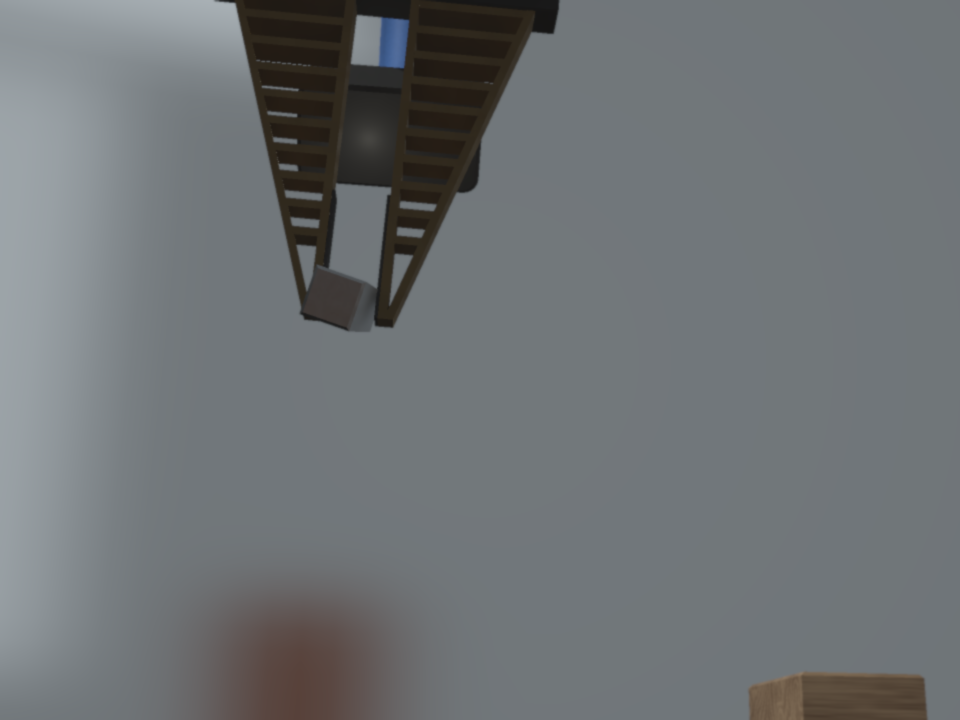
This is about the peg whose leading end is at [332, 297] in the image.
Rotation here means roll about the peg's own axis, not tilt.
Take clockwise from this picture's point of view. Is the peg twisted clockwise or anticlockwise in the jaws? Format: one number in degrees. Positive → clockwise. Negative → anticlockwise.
14.1
